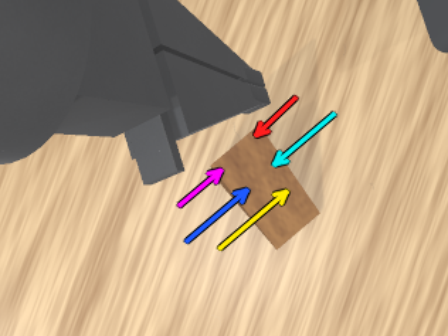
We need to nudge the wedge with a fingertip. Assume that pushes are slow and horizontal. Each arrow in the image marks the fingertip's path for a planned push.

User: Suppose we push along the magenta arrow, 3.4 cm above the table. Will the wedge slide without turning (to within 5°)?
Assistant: No
